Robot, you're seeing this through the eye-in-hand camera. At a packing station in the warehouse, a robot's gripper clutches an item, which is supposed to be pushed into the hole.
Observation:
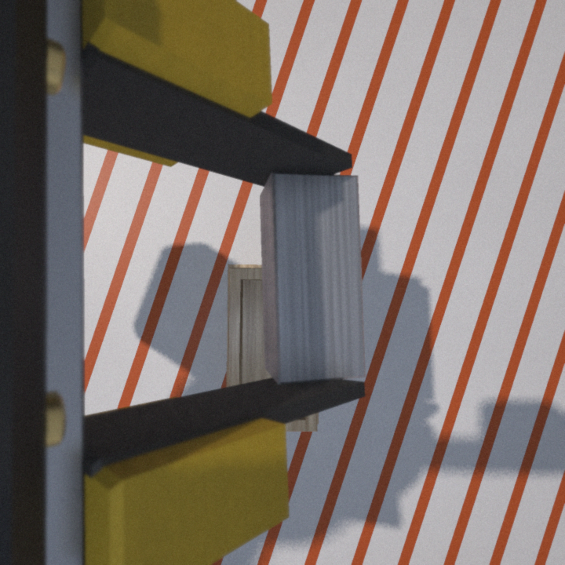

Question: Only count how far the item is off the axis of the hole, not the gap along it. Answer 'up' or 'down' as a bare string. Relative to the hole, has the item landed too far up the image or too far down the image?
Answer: up

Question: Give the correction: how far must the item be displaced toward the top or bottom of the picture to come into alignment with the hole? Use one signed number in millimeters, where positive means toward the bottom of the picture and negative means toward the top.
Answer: +23.8 mm

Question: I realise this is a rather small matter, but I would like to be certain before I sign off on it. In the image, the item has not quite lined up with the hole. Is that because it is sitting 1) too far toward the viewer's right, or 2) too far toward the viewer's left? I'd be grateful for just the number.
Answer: 1

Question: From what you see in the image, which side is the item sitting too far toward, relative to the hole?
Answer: The right

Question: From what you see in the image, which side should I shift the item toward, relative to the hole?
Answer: The left

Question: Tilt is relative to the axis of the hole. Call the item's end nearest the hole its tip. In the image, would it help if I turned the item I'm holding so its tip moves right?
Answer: Yes

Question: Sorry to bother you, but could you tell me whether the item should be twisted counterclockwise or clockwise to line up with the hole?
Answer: Clockwise

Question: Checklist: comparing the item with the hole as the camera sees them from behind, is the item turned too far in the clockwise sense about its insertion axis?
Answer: No
